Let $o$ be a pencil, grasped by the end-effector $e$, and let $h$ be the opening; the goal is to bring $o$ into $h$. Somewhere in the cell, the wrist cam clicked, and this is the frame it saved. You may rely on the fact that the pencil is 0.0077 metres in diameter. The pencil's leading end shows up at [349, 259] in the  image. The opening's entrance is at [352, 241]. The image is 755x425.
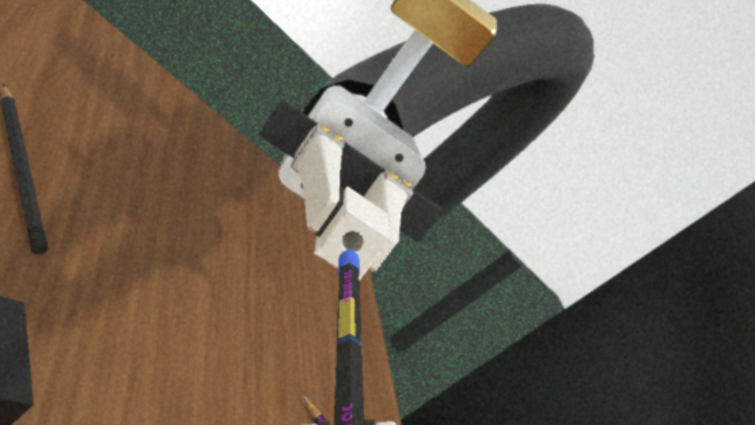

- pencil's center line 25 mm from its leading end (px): [348, 283]
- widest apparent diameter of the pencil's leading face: 16 px
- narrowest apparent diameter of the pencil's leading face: 15 px
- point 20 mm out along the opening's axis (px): [352, 258]
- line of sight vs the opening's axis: 18 degrees
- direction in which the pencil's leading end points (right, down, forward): [-0.01, -0.32, 0.95]
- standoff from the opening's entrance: 22.6 mm
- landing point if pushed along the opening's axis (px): [349, 240]
